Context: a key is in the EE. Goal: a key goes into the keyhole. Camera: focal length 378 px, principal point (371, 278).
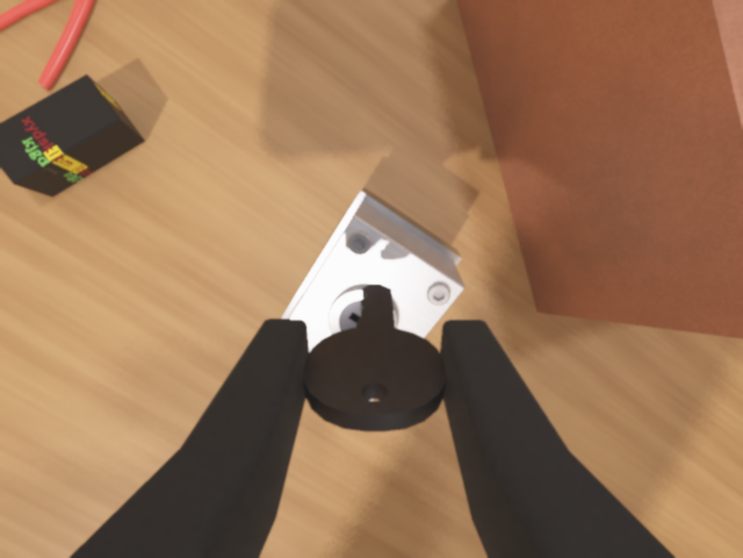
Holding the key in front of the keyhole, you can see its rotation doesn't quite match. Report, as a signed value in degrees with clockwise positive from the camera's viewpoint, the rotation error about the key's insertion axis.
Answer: -33 degrees
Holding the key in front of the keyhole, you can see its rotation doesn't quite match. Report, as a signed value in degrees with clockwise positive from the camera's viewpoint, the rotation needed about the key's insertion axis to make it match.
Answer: +33 degrees
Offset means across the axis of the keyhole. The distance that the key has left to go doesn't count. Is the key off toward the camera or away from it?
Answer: toward
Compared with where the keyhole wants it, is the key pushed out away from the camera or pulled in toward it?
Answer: Pulled in
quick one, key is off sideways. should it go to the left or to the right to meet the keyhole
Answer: to the left
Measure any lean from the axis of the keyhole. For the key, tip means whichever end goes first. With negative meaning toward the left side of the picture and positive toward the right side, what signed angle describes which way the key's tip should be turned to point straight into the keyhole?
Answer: +4°
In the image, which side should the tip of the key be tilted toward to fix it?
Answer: Right
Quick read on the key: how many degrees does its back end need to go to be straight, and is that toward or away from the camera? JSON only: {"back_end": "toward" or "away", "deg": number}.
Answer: {"back_end": "toward", "deg": 3}
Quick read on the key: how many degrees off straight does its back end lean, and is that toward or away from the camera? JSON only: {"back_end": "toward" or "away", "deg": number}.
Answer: {"back_end": "away", "deg": 3}
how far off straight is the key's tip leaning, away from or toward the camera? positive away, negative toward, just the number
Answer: -3°
